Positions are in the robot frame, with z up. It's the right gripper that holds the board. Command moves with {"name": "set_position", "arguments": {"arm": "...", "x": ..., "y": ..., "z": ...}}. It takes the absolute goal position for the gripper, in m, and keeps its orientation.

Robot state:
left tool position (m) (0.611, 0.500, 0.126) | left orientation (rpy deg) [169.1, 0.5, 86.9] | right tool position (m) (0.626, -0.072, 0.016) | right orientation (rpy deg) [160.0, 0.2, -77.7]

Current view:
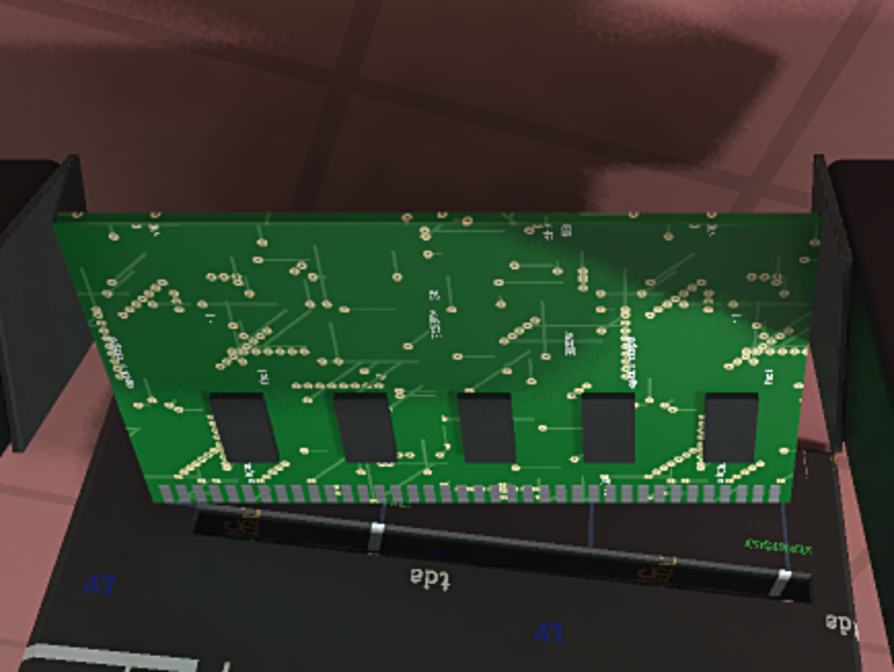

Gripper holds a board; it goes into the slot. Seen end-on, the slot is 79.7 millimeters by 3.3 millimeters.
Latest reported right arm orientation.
[160.0, 0.2, -77.7]

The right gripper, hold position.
{"name": "set_position", "arguments": {"arm": "right", "x": 0.626, "y": -0.072, "z": 0.016}}
